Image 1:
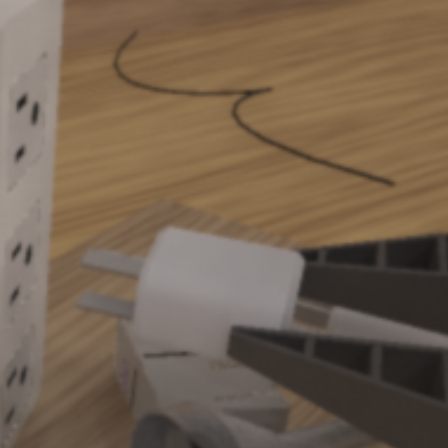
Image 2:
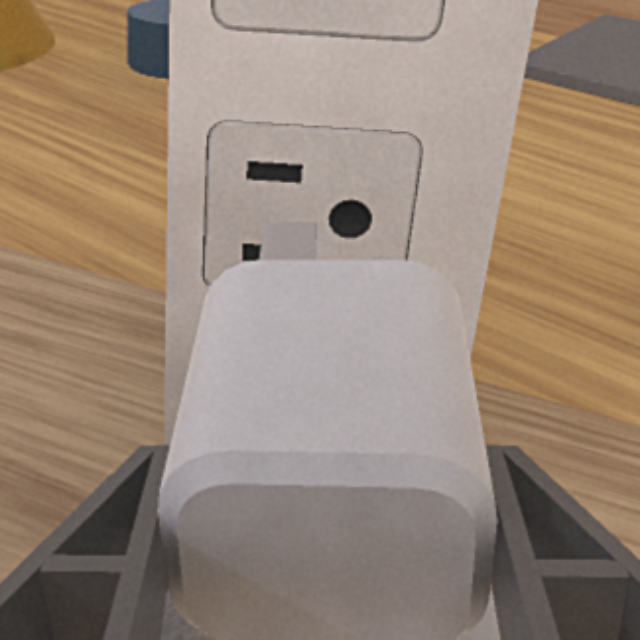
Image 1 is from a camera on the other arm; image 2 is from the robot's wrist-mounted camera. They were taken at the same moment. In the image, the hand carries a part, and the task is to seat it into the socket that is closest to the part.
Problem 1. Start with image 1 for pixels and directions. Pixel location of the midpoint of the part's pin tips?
(87, 268)
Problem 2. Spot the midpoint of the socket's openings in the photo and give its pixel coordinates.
(21, 264)
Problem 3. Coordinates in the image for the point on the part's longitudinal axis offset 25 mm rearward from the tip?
(184, 289)
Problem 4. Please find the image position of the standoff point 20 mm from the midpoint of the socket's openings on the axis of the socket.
(97, 278)
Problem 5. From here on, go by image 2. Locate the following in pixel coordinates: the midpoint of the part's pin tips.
(333, 271)
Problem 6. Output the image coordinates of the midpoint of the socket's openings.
(308, 216)
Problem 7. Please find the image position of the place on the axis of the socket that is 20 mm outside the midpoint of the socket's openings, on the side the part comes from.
(307, 286)
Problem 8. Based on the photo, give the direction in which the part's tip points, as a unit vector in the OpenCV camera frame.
[0.10, -0.51, 0.86]
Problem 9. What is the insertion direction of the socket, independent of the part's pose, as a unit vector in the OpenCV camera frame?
[0.07, -0.49, 0.87]
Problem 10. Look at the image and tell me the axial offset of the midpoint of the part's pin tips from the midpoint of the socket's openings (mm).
16.5
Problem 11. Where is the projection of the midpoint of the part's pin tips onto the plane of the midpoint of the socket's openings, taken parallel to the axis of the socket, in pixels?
(331, 214)
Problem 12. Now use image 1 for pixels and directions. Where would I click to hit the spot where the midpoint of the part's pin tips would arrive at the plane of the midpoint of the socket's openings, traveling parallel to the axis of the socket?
(25, 257)
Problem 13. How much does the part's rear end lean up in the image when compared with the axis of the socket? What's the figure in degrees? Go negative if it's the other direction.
-2
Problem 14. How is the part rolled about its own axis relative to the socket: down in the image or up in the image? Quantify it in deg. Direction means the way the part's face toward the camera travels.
6° down
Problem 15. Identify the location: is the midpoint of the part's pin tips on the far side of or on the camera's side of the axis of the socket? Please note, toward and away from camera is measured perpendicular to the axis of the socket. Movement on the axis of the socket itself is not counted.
far side
